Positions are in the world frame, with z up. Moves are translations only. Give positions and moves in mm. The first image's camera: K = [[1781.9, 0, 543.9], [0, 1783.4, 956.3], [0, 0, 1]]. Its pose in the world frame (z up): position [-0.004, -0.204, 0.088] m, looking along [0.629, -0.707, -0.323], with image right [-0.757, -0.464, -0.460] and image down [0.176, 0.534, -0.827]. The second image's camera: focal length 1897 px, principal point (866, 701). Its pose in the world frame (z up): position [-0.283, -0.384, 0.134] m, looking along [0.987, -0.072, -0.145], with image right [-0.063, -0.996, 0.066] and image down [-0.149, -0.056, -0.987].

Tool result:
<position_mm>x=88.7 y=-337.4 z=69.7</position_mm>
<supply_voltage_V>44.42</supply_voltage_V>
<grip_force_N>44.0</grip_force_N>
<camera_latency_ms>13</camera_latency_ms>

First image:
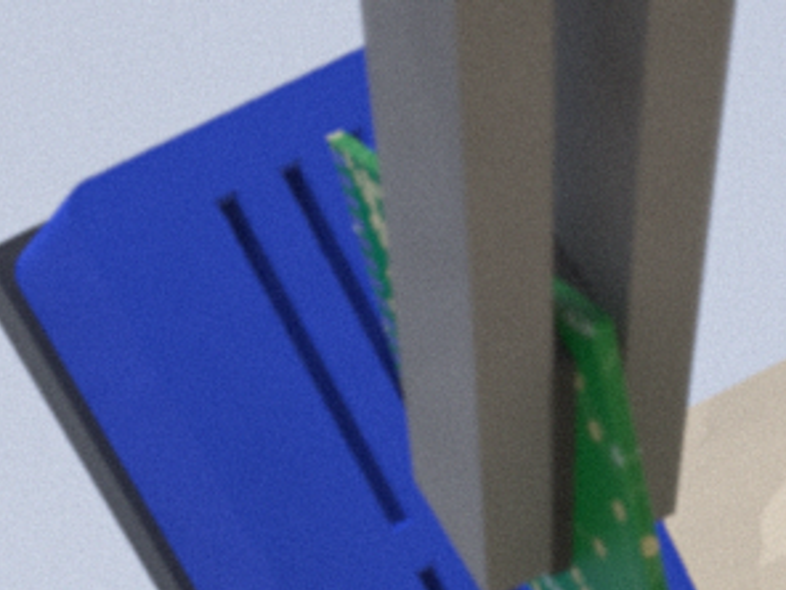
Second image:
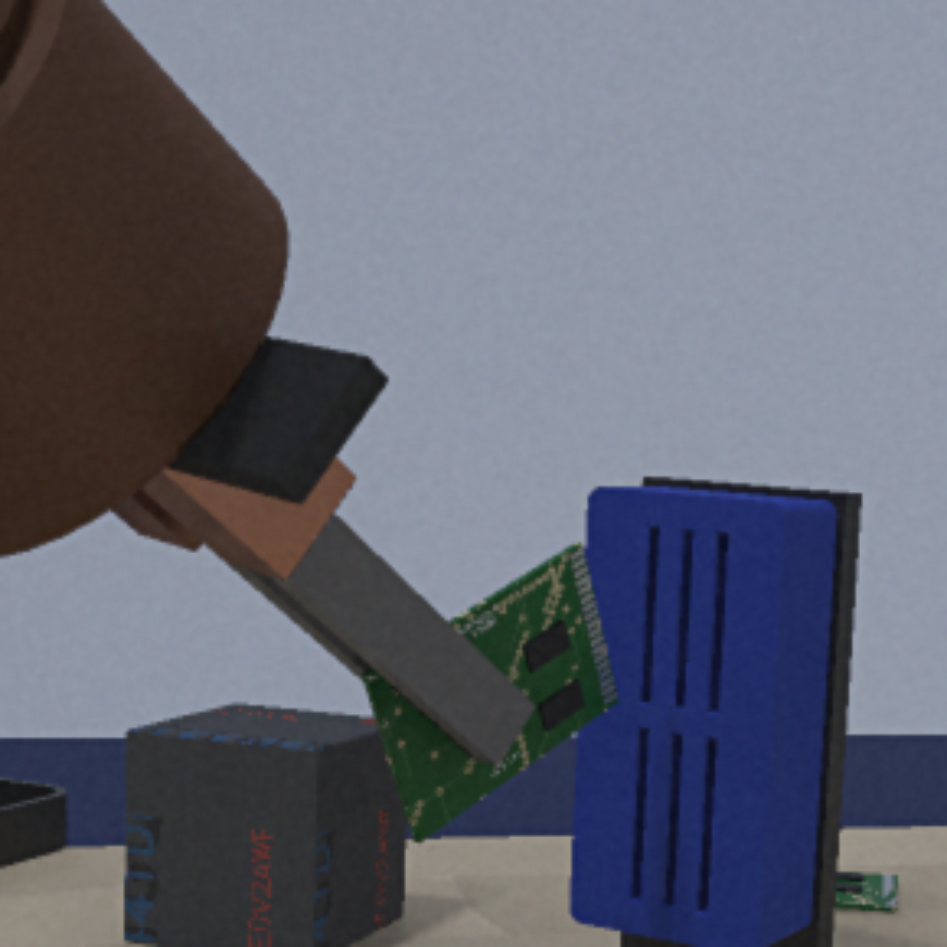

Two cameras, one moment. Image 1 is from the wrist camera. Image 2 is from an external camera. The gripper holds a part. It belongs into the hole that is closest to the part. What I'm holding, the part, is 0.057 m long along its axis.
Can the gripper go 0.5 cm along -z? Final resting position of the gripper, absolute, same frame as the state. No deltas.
x=88.7 y=-337.4 z=64.7
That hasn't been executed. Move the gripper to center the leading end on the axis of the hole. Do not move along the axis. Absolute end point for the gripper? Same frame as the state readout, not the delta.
x=88.7 y=-337.3 z=69.8
